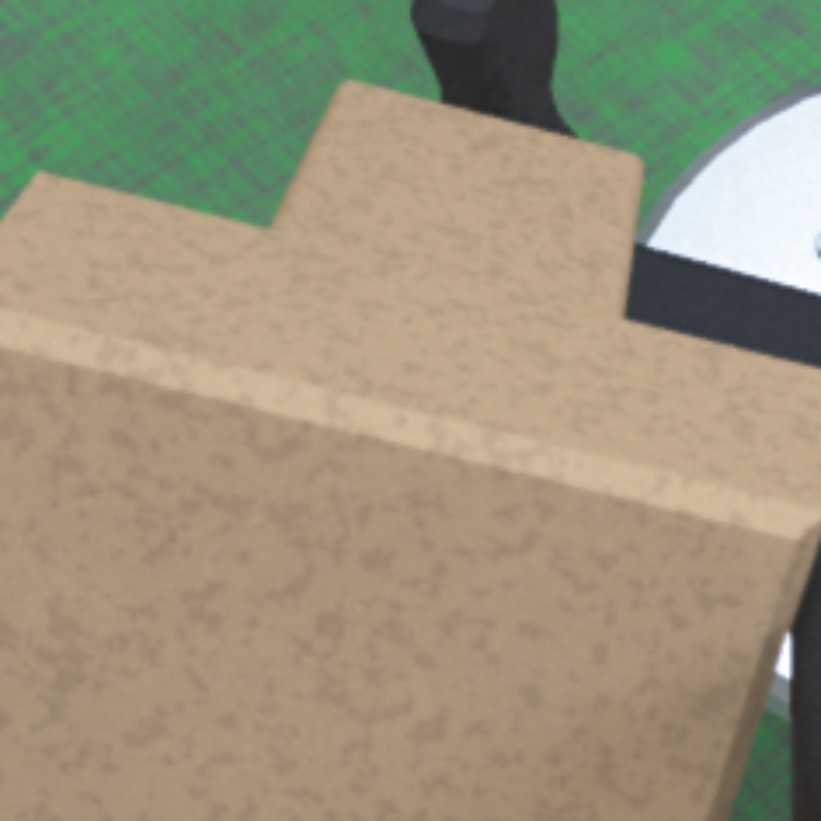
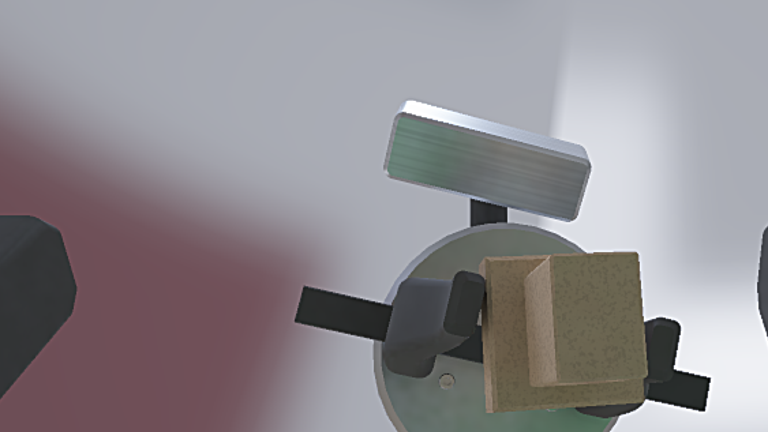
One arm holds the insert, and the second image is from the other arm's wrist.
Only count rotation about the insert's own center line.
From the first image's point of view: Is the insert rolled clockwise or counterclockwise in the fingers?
Clockwise
